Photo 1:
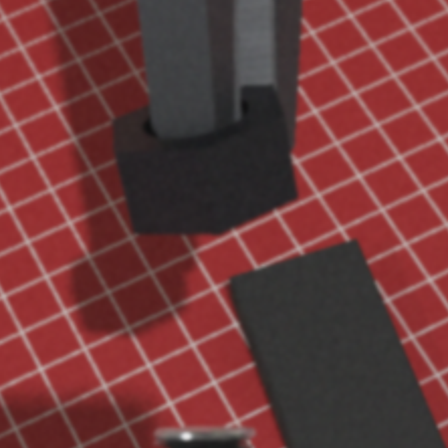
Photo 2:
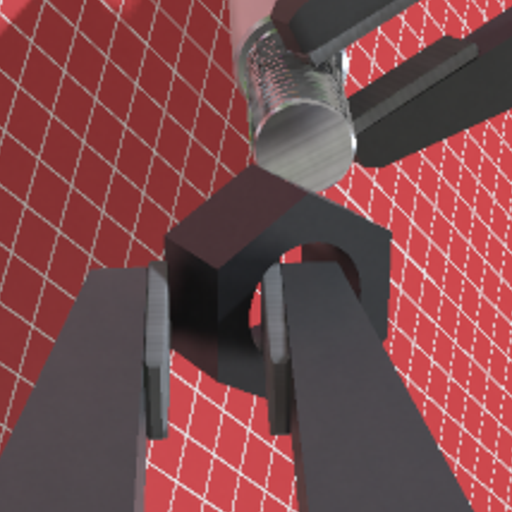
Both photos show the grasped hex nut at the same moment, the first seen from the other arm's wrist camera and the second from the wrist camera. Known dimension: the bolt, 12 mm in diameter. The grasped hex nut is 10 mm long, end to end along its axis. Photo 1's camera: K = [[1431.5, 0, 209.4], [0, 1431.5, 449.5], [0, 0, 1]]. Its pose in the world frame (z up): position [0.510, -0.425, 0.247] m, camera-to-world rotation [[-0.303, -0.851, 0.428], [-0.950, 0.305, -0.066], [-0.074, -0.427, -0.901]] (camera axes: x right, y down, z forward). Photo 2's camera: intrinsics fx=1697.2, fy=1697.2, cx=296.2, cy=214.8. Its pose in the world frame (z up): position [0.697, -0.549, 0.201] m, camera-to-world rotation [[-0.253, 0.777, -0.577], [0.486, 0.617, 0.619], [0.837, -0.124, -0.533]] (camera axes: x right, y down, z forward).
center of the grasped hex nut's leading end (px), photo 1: [213, 199]
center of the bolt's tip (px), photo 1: [204, 429]
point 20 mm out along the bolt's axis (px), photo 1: [202, 251]
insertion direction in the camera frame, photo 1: [0.01, 1.00, 0.06]
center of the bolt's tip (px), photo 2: [304, 148]
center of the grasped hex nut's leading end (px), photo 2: [248, 269]
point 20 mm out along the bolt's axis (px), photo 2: [316, 221]
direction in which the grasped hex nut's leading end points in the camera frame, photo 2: [-0.55, -0.30, 0.78]
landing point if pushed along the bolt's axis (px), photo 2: [241, 167]
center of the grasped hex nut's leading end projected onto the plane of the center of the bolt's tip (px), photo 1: [215, 425]
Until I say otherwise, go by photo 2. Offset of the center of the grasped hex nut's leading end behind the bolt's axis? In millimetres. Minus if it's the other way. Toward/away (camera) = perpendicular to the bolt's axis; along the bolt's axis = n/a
1
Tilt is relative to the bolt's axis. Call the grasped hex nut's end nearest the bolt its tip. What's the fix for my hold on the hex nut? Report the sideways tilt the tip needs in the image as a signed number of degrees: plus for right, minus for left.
30°
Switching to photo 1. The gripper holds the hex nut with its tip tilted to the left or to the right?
The tip is tilted to the right.
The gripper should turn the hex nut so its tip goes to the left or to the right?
So the tip goes to the left.
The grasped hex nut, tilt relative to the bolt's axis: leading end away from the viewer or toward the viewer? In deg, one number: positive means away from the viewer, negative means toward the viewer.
28
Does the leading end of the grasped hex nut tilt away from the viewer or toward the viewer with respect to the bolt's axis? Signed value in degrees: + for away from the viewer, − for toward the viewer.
28
